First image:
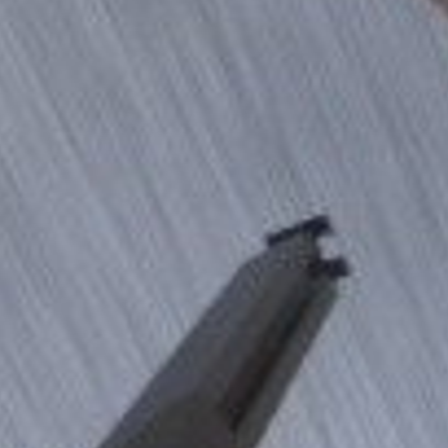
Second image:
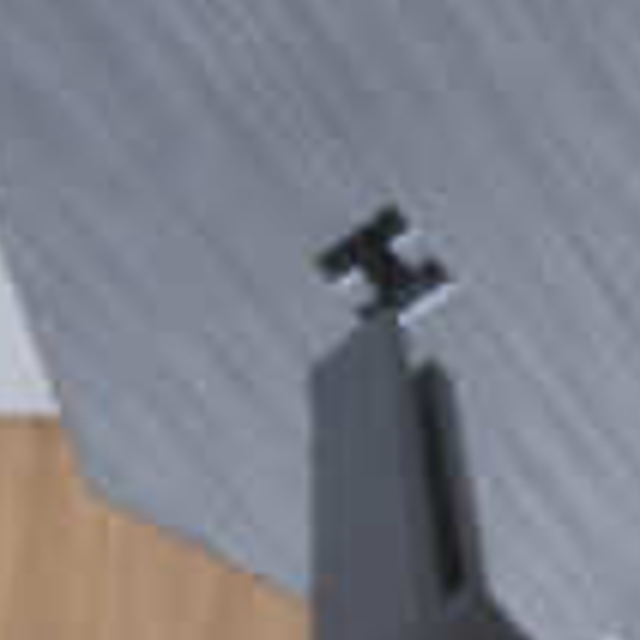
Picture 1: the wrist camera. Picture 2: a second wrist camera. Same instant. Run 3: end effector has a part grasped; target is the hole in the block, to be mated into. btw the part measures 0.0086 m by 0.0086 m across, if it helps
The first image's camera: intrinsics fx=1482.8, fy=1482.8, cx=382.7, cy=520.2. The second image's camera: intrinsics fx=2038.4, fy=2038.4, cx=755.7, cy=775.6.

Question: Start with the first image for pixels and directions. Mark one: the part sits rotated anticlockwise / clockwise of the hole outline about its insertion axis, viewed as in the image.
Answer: anticlockwise
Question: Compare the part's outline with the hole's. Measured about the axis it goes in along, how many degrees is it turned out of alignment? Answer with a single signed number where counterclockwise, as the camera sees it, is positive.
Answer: +6 degrees
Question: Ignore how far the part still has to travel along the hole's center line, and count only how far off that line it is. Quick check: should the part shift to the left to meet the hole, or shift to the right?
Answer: It should shift to the left.
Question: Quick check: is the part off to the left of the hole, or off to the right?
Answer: It's off to the right.
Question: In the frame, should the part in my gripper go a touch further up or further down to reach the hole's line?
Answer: down
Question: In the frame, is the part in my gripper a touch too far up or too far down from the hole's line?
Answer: up
